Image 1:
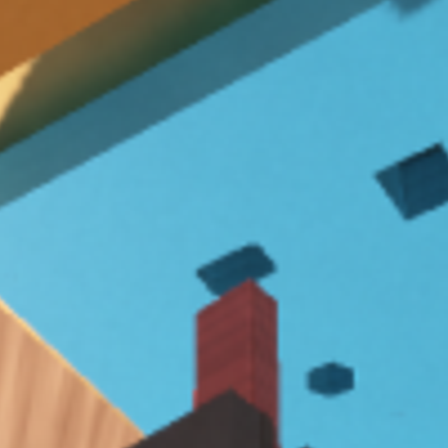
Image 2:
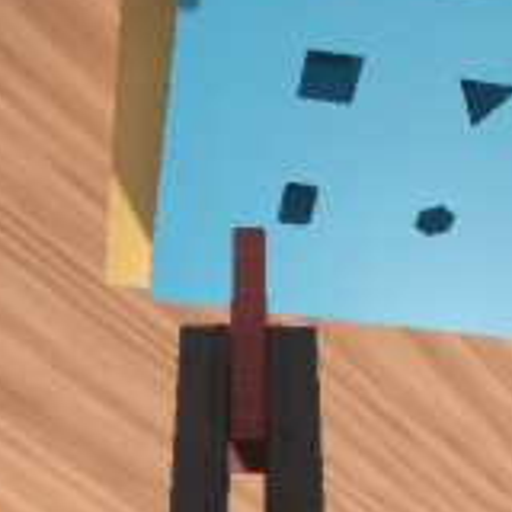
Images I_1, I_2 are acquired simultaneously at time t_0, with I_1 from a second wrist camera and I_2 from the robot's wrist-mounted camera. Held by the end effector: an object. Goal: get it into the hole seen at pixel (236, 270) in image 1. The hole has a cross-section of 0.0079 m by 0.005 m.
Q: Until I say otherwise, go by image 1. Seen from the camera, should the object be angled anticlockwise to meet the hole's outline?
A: No

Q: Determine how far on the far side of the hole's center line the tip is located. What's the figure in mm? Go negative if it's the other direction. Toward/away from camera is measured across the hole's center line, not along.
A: -9.1

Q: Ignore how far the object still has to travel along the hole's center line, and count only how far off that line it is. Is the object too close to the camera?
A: Yes.

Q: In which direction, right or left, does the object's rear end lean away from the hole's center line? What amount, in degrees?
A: 0 deg
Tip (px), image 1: (236, 308)
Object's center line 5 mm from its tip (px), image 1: (236, 348)
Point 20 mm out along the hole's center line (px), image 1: (237, 416)
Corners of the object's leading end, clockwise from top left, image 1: (192, 314), (250, 278), (280, 303), (222, 338)
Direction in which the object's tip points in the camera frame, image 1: [0.00, -0.81, 0.58]
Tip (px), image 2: (249, 247)
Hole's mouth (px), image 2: (297, 204)
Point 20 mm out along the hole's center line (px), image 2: (301, 309)
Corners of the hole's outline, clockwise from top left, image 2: (285, 181), (320, 186), (309, 226), (276, 222)
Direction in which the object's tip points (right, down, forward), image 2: [0.00, -0.81, 0.58]
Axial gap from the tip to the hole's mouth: 14.5 mm
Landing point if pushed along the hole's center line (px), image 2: (249, 173)
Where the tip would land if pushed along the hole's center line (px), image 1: (234, 204)
